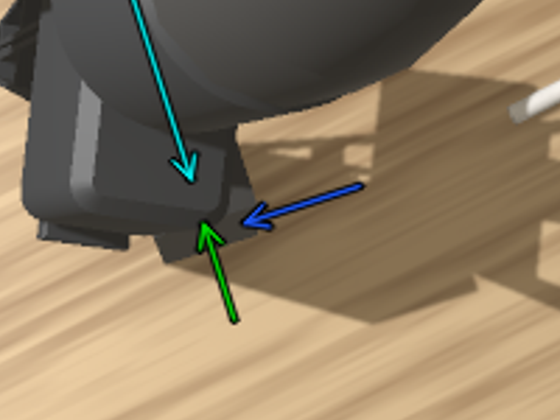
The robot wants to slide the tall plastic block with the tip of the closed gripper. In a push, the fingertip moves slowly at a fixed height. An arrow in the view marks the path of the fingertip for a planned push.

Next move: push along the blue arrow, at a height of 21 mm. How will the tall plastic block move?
It slides, and turns clockwise by about 15° (seen from above).

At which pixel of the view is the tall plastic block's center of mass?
(194, 194)

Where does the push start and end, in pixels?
From (360, 186) to (245, 222)
